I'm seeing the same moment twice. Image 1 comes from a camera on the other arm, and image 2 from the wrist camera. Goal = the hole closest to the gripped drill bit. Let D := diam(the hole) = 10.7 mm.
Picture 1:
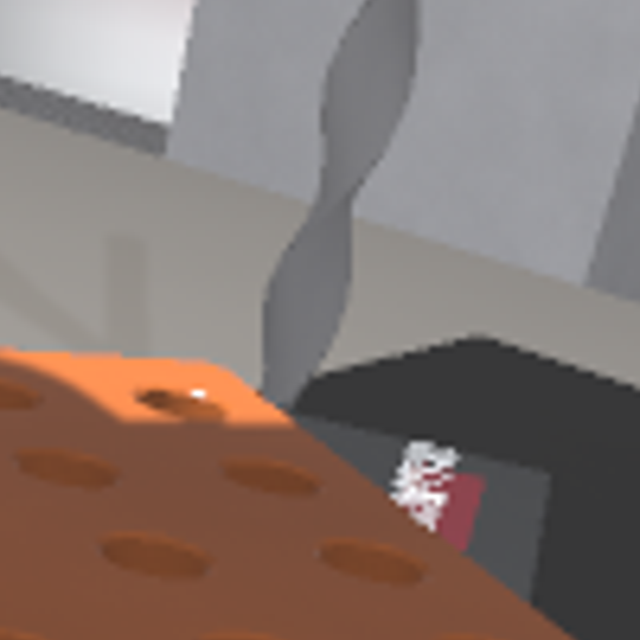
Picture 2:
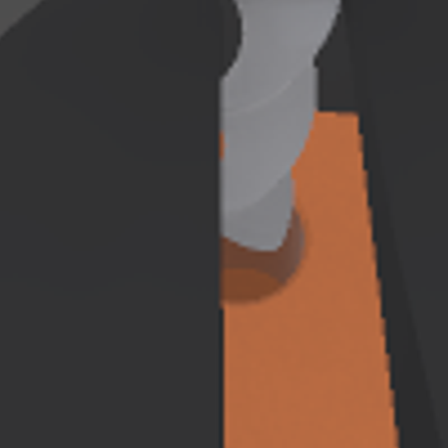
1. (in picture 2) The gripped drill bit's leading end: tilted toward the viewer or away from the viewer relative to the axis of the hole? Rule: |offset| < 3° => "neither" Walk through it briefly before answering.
Leading end at x=237, y=218
30 mm back along its center line: x=264, y=65
If it were straight, that would be at x=235, y=70
The difference has a component of 5.7 px away from the viewer
At about 13.49 px/mm, that's 5.7 / 13.49 = 0.4 mm
Its rear end leans asin(0.4 / 30) = 1° that way, so its leading end points toward the viewer
Answer: neither
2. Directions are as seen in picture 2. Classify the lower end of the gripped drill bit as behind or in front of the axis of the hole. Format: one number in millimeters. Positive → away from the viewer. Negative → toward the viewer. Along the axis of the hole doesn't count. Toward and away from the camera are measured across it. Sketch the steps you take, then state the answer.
Picture 2: leading end at x=237, y=218, hole at x=238, y=237
Picture 1: leading end at x=278, y=394, hole at x=270, y=475
Let g be the gap along the axis, d the offset away from picture 2's camera, and s the offset to the right in picture 2
s ≈ -0.1 mm
In picture 2 it looks 1.5 mm out along the axis: 0.33 g + 0.94 d = 1.5
In picture 1 it looks 7.9 mm out along the axis: 0.96 g + 0.17 d - 0.23 s = 7.9
Solving: g = 8.4 mm, d = -1.4 mm
Answer: -1.4
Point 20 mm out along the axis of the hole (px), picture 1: x=317, y=279
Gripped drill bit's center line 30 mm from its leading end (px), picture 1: x=367, y=86
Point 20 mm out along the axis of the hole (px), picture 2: x=237, y=148
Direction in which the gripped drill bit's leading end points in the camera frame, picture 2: [-0.06, 0.45, 0.89]
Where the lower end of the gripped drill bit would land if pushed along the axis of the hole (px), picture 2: x=237, y=253
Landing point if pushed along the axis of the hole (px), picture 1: x=259, y=475
